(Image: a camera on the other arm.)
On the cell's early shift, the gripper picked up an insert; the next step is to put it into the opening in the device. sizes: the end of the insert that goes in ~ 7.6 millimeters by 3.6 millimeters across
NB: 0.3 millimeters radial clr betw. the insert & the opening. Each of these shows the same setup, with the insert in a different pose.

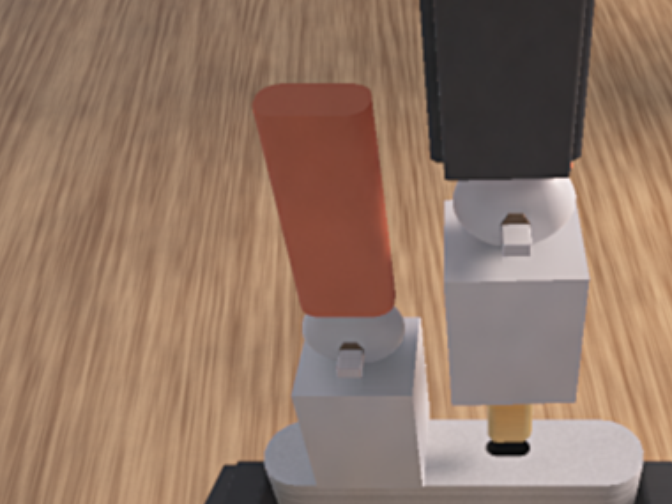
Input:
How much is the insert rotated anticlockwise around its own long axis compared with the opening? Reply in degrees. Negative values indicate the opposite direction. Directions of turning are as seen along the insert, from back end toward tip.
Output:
2.1
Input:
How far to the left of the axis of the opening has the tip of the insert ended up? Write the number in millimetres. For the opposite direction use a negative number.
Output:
-0.2
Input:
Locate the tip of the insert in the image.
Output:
x=509, y=433
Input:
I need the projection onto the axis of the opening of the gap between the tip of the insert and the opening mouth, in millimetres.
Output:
7.1

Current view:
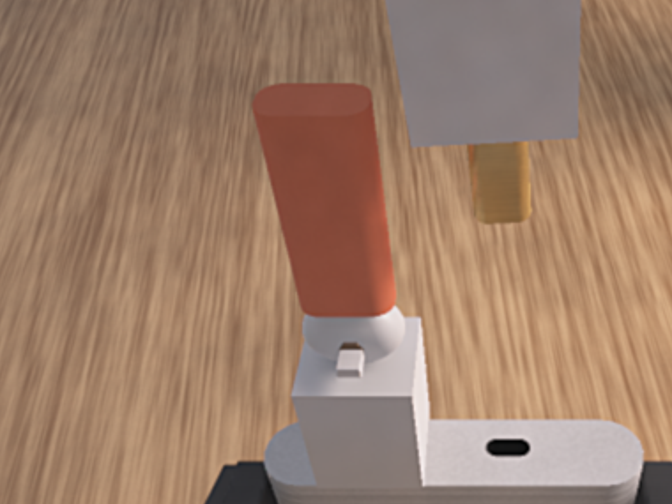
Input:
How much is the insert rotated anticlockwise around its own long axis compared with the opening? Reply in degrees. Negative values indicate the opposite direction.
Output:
0.0
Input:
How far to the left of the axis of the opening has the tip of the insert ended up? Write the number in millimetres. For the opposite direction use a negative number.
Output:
1.2
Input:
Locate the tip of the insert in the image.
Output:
x=502, y=214
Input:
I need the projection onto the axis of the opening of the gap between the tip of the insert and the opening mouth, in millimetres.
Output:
49.2

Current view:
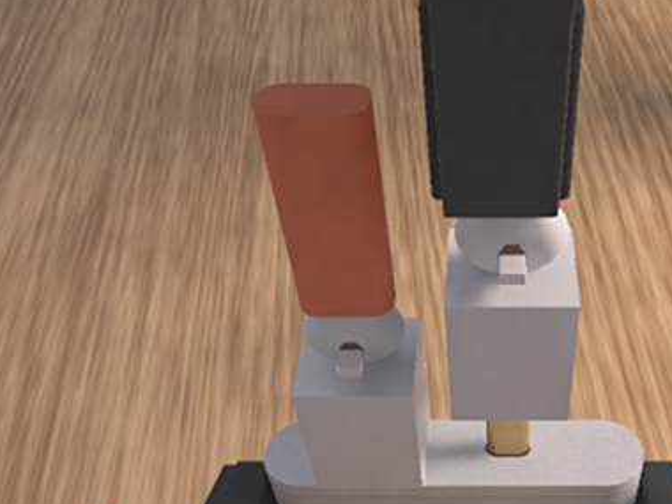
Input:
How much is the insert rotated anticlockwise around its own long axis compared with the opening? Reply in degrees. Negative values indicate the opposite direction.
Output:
0.0
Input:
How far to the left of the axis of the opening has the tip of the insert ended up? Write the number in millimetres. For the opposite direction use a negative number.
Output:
0.0
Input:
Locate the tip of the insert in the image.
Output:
x=508, y=447
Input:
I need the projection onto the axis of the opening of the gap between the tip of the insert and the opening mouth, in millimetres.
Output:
0.1

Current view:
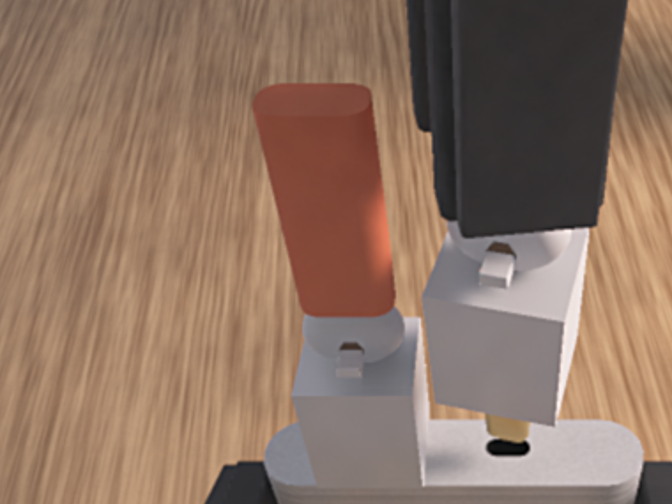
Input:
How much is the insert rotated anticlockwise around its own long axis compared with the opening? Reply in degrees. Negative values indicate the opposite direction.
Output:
-13.8
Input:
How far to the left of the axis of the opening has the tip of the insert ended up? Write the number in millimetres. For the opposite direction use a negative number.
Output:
0.1
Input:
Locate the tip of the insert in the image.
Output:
x=507, y=431
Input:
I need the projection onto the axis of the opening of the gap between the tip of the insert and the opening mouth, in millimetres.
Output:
6.7
